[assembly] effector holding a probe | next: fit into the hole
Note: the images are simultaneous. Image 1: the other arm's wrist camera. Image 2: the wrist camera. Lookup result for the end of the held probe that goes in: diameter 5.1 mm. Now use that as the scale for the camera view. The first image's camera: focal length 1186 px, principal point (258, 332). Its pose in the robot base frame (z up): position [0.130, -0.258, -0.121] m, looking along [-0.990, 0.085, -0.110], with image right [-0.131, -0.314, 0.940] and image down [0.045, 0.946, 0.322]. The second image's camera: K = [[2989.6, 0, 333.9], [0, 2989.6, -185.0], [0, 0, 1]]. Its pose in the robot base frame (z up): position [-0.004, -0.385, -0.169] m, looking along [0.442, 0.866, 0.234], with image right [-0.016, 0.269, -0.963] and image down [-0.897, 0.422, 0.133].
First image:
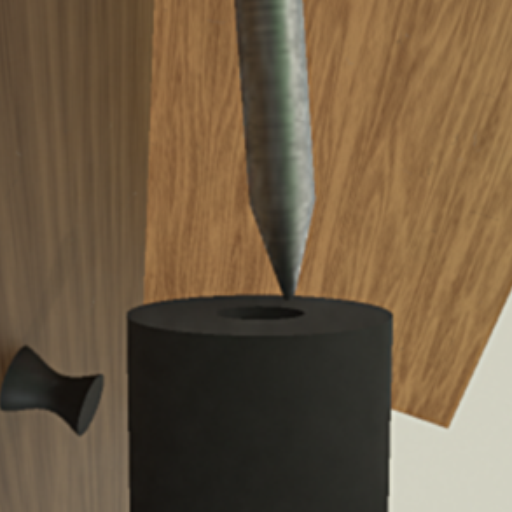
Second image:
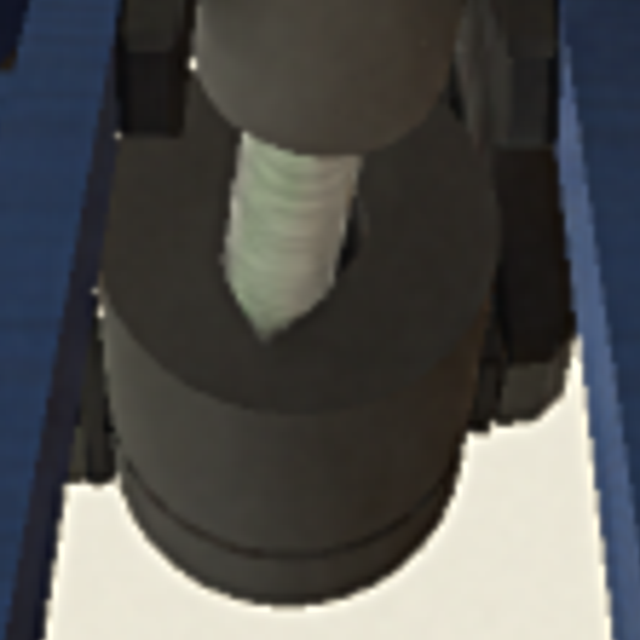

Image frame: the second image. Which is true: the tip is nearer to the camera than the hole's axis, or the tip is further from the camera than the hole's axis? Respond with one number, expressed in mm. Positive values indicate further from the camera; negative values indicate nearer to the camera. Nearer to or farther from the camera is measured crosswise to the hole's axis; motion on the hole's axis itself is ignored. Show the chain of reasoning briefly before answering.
The second image: tip at (266, 335), hole at (296, 222)
The first image: tip at (288, 299), hole at (259, 312)
Let g be the gap along the axis, d the offset away from the second image's camera, and s the offset to the right in the second image
s ≈ -1.3 mm
In the second image it looks -5.3 mm out along the axis: 0.43 g + 0.9 d + 0.01 s = -5.3
In the first image it looks 1.0 mm out along the axis: 0.99 g - 0.15 d + 0.03 s = 1.0
Solving: g = 0.1 mm, d = -5.9 mm
So: -5.9
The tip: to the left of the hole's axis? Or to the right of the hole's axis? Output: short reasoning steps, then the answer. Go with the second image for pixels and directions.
Tip at (266, 335), hole at (296, 222)
Gap along the axis ≈ 0.2 mm
Pushed straight in, it lands at (265, 337)
Its miss has a component of 27.2 px to the left
Scale that way ≈ 20.9 px/mm
Offset = 27.2 / 20.9 = 1.3 mm
So: left
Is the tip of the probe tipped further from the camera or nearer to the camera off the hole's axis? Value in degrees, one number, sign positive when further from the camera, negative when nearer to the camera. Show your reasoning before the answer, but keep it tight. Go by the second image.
If it were straight, the probe would be seen about 23° from end-on
It's seen about 26° from end-on
Its tail end leans 26 - 23 = 3° further from the camera, so its tip points nearer to the camera
So: -3
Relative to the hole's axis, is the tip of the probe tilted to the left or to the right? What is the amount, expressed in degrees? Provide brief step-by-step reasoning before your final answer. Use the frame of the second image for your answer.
Tip at (266, 335)
20 mm back along its center line: (304, 128)
If it were straight, that would be at (270, 141)
The difference has a component of 34.3 px to the right
At about 23.96 px/mm, that's 34.3 / 23.96 = 1.4 mm
Its tail end leans asin(1.4 / 20) = 4° that way, so its tip points to the left
So: 4° left
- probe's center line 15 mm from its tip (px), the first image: (275, 106)
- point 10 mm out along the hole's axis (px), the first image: (260, 176)
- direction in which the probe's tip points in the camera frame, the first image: [0.07, 0.98, 0.19]
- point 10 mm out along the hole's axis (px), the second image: (300, 127)
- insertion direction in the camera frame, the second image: [-0.03, 0.55, 0.84]
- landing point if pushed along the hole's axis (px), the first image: (288, 301)
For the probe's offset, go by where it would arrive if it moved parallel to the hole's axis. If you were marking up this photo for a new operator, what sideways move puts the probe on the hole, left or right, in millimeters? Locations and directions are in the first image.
Left, 2.2 mm
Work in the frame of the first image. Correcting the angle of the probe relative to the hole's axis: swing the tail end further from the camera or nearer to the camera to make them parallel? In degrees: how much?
1° further
